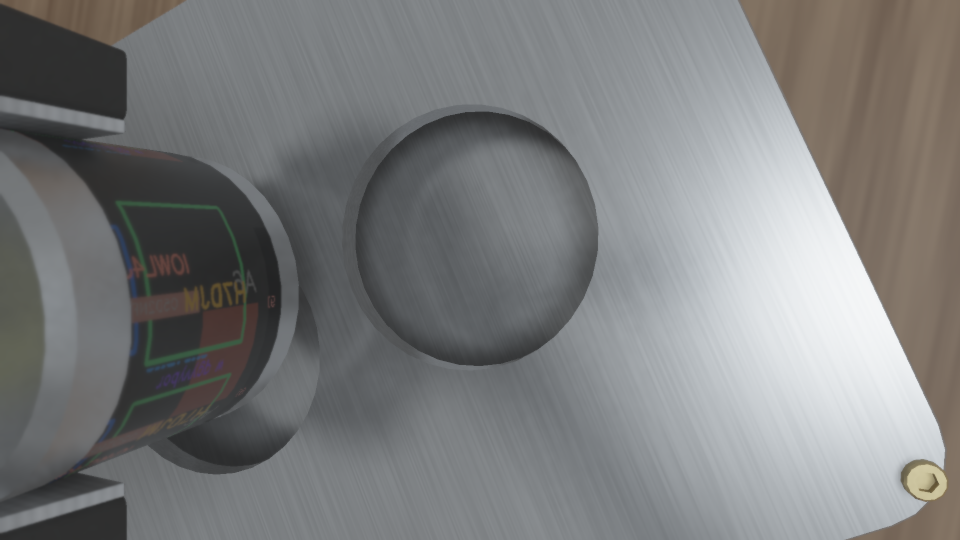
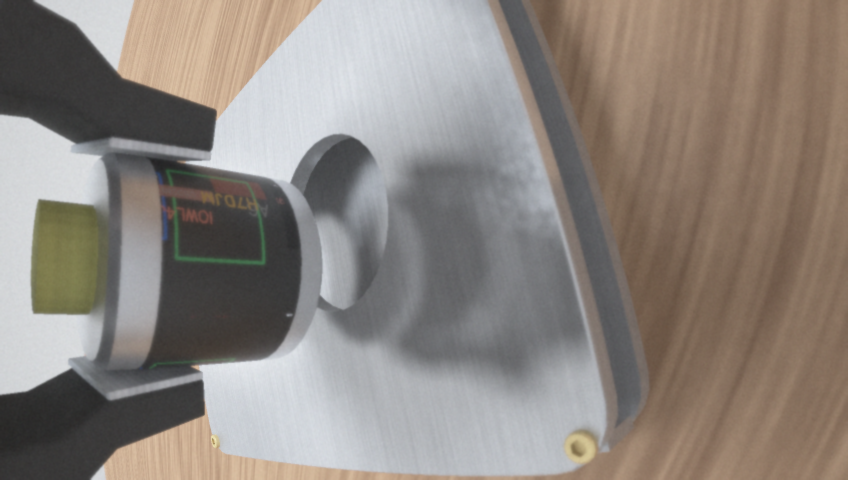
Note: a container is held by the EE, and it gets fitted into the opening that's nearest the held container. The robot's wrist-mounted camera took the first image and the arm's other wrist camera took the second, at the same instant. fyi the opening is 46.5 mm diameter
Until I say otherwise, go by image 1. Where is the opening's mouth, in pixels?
(209, 353)
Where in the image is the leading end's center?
(189, 288)
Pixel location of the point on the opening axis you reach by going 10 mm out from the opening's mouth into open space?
(175, 359)
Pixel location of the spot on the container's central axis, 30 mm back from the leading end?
(38, 305)
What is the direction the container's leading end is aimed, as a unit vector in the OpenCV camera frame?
[0.29, -0.05, 0.96]
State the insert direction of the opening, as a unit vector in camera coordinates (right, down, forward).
[0.25, 0.00, 0.97]
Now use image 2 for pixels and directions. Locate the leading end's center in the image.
(273, 269)
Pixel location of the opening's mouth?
(327, 222)
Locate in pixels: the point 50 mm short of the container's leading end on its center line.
(76, 259)
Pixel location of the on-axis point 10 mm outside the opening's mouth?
(295, 220)
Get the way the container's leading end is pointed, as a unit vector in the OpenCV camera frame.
[0.64, 0.07, 0.76]
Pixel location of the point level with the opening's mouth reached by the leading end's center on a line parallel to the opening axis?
(313, 268)
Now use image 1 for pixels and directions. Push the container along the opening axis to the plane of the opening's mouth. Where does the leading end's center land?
(232, 286)
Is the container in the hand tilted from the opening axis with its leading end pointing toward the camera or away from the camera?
toward
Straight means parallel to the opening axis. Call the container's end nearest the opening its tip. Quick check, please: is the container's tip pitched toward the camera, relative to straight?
Yes
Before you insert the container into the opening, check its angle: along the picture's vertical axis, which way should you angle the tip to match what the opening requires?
Down
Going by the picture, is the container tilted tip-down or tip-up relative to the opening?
tip-up
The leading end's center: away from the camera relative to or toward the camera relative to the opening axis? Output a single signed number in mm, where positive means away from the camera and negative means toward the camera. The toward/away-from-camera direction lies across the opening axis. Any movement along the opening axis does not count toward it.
-6.4
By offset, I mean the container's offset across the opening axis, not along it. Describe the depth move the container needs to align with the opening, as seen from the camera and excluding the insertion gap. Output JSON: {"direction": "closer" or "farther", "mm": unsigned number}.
{"direction": "farther", "mm": 6.4}
